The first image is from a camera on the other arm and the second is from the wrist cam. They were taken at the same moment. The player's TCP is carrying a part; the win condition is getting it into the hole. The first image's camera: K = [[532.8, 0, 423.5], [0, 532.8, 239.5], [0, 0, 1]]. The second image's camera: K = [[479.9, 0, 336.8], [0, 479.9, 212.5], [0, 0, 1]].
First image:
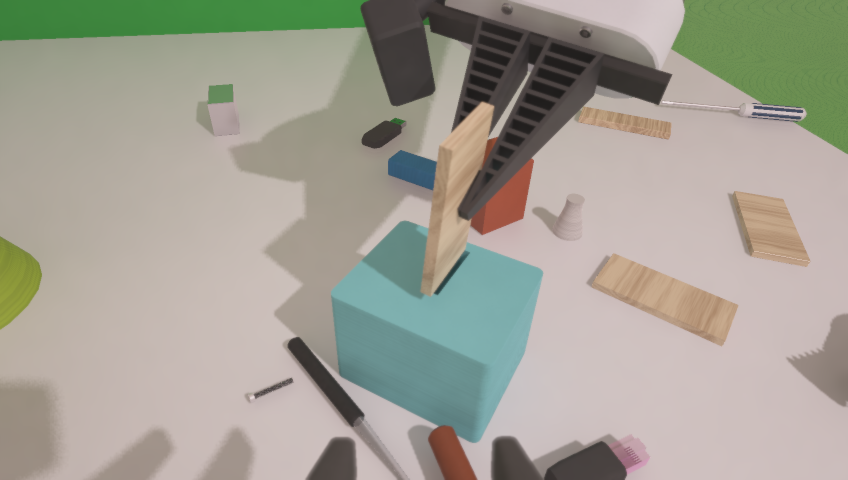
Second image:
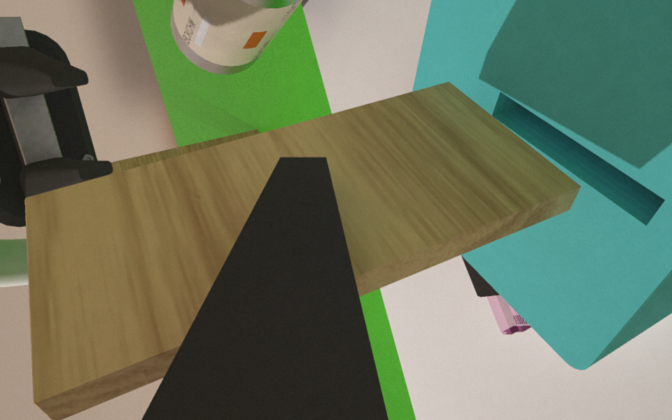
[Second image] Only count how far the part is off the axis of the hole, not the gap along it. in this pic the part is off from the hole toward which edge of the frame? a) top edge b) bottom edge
a

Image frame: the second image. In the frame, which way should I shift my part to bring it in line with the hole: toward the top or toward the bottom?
bottom

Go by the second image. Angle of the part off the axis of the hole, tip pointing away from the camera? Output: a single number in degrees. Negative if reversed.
-6.7

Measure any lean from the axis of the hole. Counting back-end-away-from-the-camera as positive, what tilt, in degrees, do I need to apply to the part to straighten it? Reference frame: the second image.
-6.7 degrees

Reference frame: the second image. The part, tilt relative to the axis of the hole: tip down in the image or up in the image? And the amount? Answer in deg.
0.9 degrees up

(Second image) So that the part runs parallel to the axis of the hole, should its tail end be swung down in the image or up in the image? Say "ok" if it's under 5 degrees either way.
ok

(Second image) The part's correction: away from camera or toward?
Toward the camera.

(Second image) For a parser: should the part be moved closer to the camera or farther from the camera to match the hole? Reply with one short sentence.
It should be moved closer to the camera.
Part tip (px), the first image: (443, 269)
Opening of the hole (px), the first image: (449, 270)
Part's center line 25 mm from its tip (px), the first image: (450, 228)
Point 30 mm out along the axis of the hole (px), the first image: (454, 217)
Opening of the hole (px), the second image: (565, 151)
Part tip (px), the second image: (503, 138)
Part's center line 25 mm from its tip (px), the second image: (377, 180)
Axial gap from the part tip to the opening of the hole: 0.0067 m
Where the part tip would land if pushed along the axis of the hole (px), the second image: (530, 130)
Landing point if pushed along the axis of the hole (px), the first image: (442, 281)

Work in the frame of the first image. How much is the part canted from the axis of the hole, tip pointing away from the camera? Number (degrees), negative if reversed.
+5.8

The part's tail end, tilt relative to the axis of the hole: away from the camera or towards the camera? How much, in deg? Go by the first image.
5.8 degrees towards

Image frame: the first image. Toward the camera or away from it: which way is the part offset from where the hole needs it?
Toward

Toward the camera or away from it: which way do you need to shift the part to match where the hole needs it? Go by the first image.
Away
